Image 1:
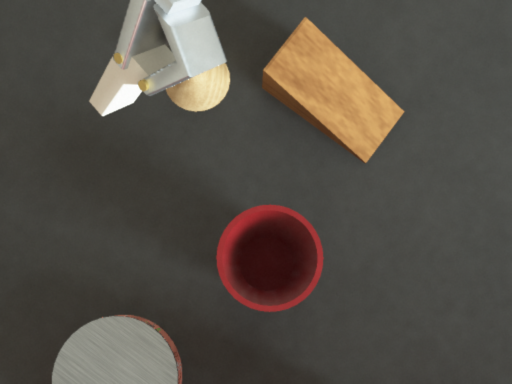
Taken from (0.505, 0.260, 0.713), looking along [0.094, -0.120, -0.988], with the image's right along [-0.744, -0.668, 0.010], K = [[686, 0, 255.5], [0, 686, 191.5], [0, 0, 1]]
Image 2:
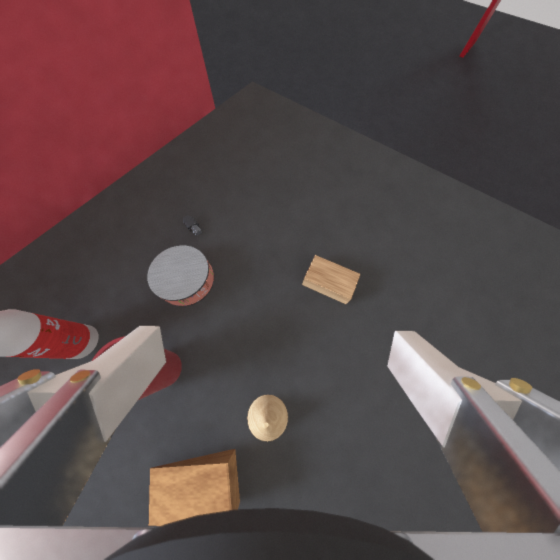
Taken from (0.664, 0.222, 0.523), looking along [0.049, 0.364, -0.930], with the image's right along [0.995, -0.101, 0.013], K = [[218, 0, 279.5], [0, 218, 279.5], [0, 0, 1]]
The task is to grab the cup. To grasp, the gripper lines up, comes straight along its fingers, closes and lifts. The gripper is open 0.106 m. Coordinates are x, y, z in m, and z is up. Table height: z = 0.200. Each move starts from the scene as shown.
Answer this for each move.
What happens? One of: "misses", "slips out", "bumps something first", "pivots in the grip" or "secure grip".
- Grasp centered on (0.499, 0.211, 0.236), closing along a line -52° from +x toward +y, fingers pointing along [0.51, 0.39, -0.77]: slips out
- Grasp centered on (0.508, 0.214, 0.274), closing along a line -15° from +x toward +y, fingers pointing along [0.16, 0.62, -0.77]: secure grip
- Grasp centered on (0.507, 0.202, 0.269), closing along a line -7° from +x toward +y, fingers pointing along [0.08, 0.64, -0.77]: slips out
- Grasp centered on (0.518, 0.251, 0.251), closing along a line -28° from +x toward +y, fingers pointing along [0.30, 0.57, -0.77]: secure grip
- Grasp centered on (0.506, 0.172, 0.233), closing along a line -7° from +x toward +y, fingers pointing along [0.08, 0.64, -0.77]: misses
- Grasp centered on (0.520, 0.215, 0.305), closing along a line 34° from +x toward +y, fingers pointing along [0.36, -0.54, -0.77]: misses
